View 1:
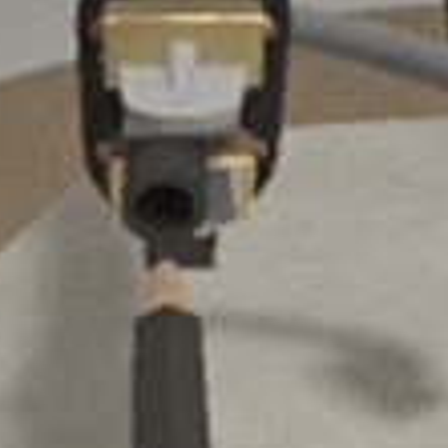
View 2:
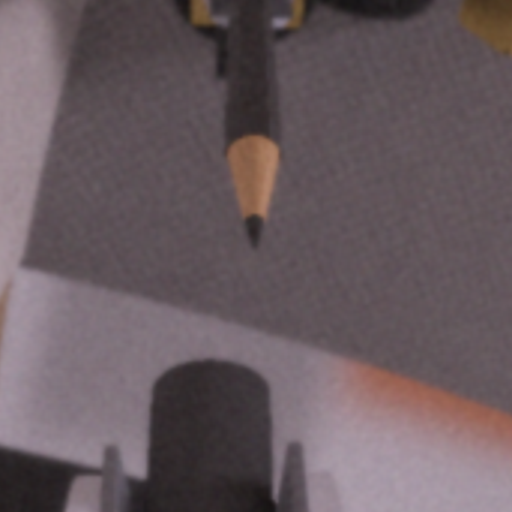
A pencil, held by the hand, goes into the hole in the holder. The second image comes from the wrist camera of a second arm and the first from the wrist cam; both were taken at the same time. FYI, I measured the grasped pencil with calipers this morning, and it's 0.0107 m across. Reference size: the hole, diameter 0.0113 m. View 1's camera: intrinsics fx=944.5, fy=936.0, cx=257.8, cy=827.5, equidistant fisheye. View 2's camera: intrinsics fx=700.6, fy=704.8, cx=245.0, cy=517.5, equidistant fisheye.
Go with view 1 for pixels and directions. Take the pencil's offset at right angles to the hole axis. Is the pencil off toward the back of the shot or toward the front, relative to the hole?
Toward the front
